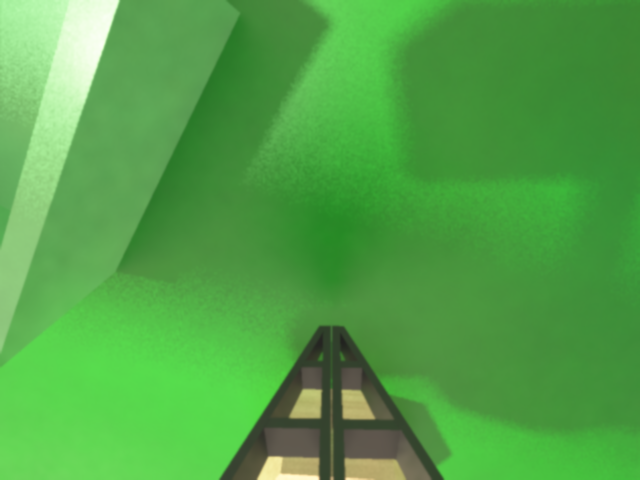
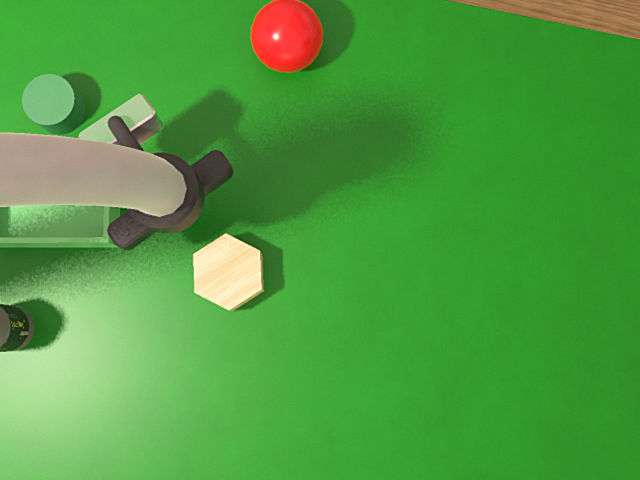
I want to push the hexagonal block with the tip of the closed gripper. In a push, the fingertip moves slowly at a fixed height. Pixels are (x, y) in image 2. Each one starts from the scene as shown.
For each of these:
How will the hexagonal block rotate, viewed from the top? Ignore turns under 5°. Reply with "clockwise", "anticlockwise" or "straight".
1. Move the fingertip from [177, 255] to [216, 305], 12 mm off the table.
anticlockwise
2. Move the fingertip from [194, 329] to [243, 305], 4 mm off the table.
anticlockwise
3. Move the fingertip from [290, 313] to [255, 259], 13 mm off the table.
anticlockwise
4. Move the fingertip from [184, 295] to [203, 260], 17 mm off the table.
clockwise
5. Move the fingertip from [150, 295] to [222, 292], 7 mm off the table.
anticlockwise
